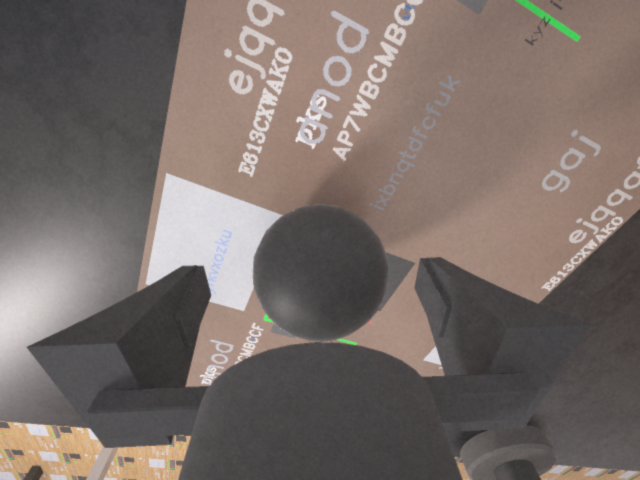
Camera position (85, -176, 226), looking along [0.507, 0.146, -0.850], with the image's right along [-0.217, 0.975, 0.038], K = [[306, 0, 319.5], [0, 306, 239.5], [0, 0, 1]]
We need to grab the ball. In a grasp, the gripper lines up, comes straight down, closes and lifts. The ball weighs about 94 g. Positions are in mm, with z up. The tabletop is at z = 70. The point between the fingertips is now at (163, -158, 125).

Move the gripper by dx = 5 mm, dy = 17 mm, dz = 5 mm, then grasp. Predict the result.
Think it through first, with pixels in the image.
Open fingertips: (246, 303) and (454, 295)
Their height above the table: 61 mm
Way in: clear.
The fingers overlap it by 6 mm from their tips.
They meet a corner or a slope.
That's too steep for friction to hold.
Answer: It slips out as the fingers close.
